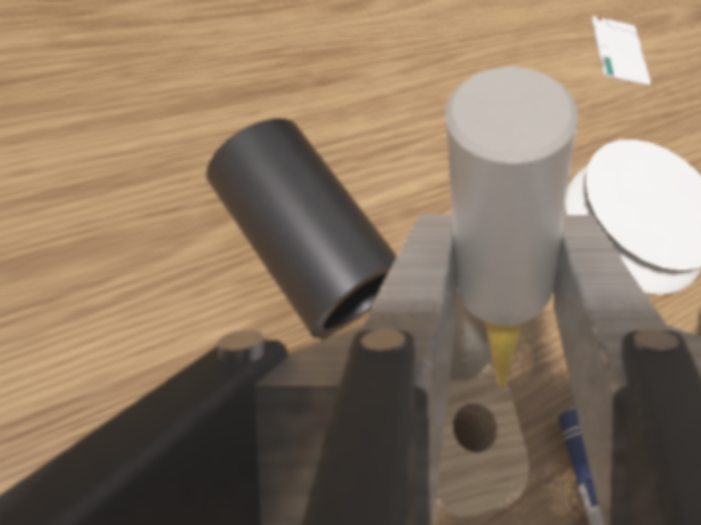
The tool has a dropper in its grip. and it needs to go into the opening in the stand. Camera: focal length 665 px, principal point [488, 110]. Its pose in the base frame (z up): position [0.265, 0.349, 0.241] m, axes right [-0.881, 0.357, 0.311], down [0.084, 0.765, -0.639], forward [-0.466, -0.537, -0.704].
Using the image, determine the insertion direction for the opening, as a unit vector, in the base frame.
[0.00, 0.00, -1.00]
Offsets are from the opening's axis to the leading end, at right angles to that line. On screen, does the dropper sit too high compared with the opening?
Yes
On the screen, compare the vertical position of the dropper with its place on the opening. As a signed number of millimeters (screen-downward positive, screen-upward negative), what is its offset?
-2 mm
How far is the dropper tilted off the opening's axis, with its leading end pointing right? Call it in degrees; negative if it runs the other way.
18
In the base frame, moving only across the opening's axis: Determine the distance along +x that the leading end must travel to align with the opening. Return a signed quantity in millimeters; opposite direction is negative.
-2
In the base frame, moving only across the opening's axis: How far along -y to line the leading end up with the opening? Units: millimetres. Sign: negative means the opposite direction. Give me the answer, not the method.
-3
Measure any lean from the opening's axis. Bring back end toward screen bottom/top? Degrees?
Toward screen bottom, 2°
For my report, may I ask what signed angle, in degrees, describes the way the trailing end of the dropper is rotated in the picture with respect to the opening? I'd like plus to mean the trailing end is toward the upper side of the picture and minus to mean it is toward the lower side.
+2°
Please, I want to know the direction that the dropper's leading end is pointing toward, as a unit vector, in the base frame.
[-0.28, 0.14, -0.95]
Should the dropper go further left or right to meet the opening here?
right
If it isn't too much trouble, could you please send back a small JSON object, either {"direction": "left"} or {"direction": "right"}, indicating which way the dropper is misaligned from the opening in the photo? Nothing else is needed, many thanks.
{"direction": "left"}
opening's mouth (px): [475, 427]
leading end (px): [501, 382]
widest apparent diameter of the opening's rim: 51 px
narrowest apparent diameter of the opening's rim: 44 px
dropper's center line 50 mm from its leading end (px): [505, 278]
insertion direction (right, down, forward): [-0.31, 0.64, 0.70]
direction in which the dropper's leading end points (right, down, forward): [0.00, 0.69, 0.72]
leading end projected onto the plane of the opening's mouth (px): [466, 419]
